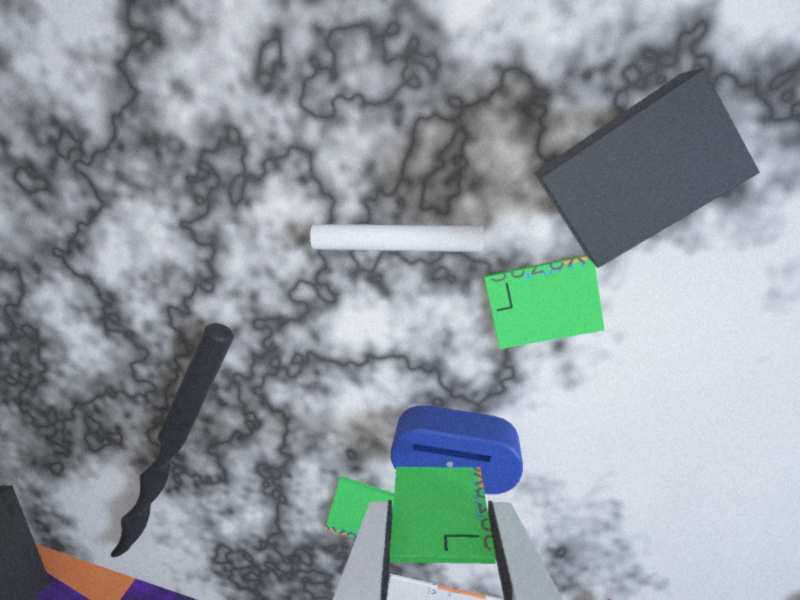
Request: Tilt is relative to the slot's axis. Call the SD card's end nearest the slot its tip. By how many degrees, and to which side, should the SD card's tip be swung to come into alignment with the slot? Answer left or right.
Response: 5 degrees, right
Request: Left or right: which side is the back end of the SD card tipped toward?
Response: Right
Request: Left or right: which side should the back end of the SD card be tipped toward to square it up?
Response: Left
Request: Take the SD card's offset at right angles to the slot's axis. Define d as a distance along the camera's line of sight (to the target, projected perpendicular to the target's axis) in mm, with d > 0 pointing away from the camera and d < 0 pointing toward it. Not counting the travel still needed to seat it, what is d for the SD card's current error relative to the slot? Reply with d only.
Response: -3.6
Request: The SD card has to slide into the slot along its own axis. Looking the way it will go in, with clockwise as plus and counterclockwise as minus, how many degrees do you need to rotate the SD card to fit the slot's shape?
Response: +7°
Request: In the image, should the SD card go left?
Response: No
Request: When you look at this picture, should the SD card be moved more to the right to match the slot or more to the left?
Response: right
